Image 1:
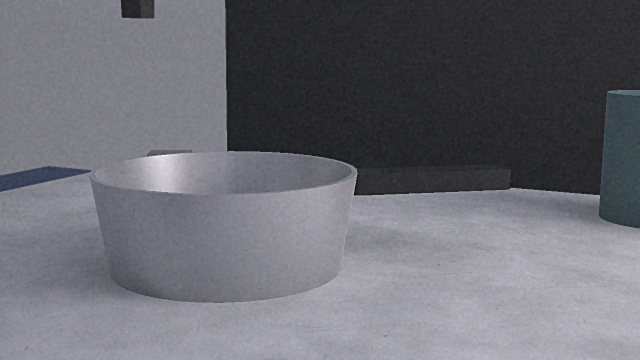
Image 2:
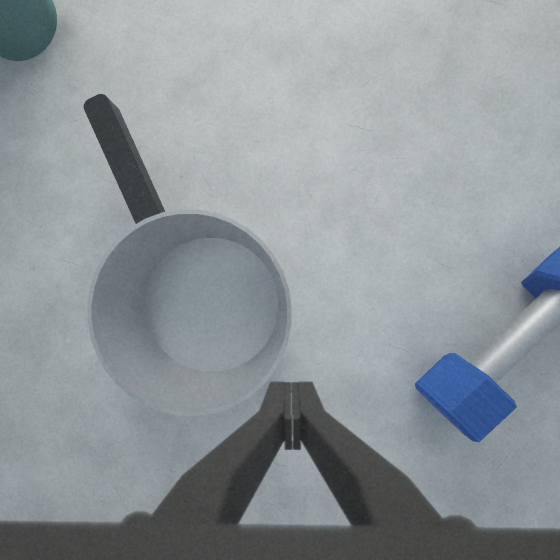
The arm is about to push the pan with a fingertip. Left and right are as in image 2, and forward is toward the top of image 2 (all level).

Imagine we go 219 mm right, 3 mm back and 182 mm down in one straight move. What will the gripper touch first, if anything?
The dumbbell
